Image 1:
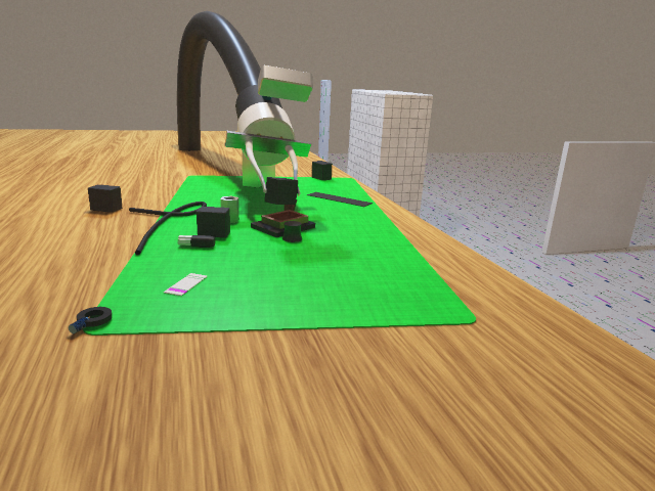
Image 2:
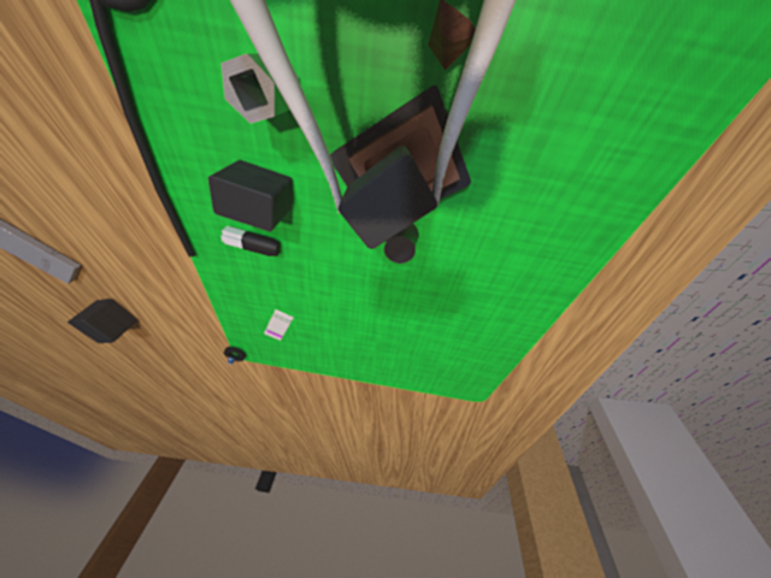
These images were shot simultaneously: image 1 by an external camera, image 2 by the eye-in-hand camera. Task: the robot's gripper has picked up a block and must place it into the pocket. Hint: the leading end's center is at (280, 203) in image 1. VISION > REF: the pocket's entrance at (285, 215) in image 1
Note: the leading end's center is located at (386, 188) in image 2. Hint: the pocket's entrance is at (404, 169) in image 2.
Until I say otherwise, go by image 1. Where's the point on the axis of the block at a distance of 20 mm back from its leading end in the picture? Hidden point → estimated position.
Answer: (281, 188)
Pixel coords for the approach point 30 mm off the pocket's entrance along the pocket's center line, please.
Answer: (285, 193)
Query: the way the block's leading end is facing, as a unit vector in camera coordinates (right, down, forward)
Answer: [-0.13, 0.97, 0.18]
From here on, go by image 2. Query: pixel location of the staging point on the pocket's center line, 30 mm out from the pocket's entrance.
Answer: (400, 189)
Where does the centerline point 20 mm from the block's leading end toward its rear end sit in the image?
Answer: (387, 199)
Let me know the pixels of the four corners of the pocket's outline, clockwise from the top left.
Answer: (360, 163), (426, 123), (447, 175), (385, 206)
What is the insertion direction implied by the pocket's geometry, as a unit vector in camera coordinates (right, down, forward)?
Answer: [0.12, -0.66, 0.74]
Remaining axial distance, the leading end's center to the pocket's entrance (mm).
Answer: 18.4 mm
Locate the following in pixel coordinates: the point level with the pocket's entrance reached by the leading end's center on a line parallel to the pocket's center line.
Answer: (390, 176)
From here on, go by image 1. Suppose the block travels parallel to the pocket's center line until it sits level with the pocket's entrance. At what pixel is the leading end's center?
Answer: (280, 216)
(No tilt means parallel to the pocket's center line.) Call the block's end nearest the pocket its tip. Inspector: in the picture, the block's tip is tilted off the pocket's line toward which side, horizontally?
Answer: Left
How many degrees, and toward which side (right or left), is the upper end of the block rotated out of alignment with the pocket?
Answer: 6° to the right
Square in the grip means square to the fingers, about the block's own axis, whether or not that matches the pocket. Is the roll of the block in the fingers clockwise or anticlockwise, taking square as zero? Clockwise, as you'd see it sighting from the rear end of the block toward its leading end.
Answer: anticlockwise
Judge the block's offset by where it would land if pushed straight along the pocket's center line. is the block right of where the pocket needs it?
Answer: no
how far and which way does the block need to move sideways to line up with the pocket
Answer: 6.8 mm right
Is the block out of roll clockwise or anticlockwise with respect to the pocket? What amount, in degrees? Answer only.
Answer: 5° anticlockwise
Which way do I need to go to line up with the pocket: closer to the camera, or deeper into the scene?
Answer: Deeper into the scene.
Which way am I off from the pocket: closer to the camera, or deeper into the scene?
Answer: Closer to the camera.
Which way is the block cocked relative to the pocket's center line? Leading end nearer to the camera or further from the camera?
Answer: nearer
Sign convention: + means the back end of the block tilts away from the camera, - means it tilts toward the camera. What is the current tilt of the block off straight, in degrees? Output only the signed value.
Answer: +9
